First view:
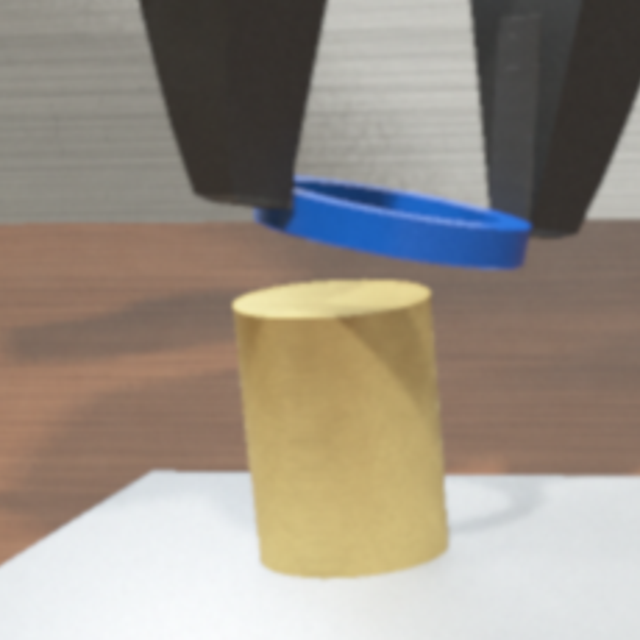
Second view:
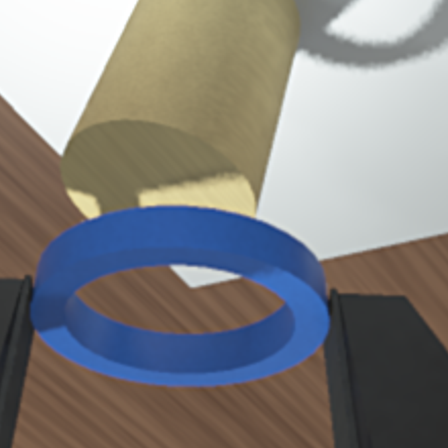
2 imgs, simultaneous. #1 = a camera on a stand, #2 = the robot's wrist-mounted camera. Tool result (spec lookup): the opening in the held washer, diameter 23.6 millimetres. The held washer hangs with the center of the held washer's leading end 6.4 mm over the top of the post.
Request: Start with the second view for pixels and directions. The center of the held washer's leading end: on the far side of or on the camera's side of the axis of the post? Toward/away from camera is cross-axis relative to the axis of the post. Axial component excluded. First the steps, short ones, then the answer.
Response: The second view: leading end at (180, 283), post at (156, 192)
The first view: leading end at (390, 242), post at (332, 298)
Let g be the gap along the axis, d the offset away from the second view's camera, and s the offset to the right in the second view
s ≈ 5.5 mm
In the second view it looks 7.9 mm out along the axis: 0.8 g + 0.6 d - 0.02 s = 7.9
In the first view it looks 5.8 mm out along the axis: 0.98 g - 0.17 d + 0.06 s = 5.8
Solving: g = 6.4 mm, d = 4.8 mm
Answer: far side

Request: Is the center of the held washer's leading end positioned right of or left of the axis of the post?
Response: right

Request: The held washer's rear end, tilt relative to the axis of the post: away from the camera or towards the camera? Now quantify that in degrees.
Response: away, 2 deg
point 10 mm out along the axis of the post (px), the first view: (324, 210)
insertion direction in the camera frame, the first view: [0.03, 0.96, 0.28]
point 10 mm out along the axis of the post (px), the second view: (127, 270)
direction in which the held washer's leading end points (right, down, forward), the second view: [0.04, -0.70, 0.72]
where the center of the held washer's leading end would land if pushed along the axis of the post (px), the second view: (195, 233)
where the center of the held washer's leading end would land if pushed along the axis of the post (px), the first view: (394, 298)
